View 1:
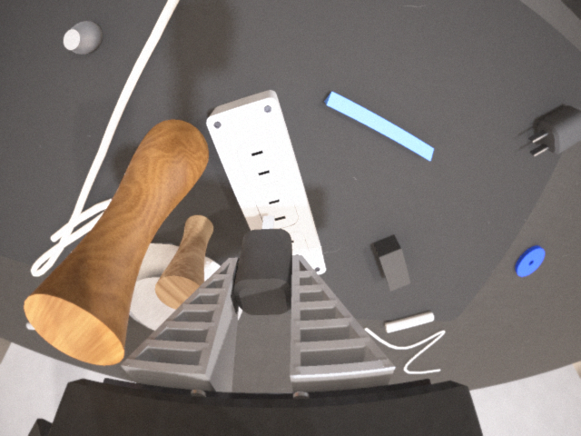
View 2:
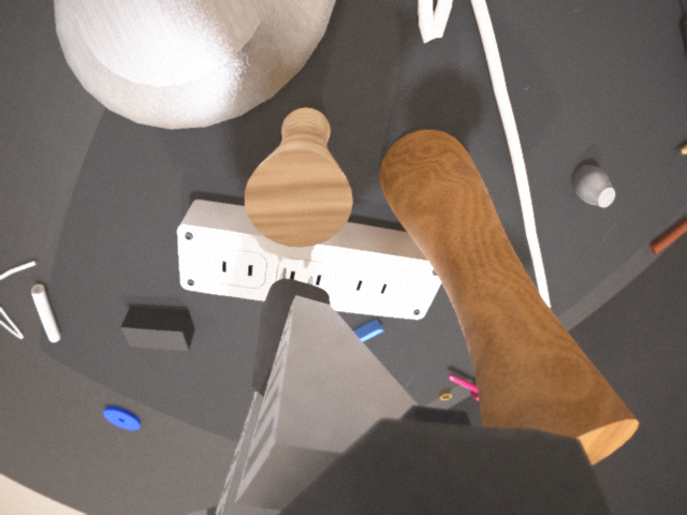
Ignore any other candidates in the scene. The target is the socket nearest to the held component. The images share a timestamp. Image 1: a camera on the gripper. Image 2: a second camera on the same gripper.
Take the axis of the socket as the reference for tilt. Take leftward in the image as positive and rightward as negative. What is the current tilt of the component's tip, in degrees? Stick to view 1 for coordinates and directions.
-3°
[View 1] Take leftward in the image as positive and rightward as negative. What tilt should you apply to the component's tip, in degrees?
3°
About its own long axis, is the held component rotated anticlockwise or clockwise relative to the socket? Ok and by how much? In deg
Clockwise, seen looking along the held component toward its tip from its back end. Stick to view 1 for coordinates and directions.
11° clockwise
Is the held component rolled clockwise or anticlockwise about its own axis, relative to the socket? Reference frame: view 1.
clockwise
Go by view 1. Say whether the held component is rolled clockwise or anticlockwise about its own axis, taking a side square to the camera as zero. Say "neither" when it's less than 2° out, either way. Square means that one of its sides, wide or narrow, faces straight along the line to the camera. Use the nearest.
anticlockwise
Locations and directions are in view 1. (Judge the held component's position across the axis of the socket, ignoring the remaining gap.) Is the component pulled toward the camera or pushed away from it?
pushed
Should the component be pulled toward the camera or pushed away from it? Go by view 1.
pulled
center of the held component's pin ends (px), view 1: (270, 225)
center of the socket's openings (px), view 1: (277, 210)
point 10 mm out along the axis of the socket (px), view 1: (277, 219)
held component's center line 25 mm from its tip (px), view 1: (267, 252)
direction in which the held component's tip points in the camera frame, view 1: [0.00, -0.57, 0.82]
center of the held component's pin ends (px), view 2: (296, 276)
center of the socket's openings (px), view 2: (305, 278)
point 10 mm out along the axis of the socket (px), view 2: (304, 292)
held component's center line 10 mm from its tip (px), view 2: (295, 290)
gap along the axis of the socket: 0.66 cm
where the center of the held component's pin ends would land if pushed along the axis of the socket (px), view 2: (296, 267)
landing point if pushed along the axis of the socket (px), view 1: (270, 219)
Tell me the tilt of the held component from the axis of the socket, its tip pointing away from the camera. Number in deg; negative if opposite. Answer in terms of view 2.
3
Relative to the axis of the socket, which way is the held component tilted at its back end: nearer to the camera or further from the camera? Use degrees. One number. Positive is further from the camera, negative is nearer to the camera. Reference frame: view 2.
-3
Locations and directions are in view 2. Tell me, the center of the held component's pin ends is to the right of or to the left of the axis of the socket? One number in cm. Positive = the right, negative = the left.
-0.43
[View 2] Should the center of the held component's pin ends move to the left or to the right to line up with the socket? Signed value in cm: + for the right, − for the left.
0.43
